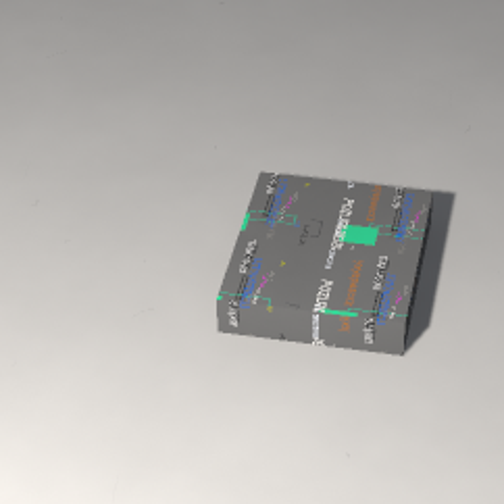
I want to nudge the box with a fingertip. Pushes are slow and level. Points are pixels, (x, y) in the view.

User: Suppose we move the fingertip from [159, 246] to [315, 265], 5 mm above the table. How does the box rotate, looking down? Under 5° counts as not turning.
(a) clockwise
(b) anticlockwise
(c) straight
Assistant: c
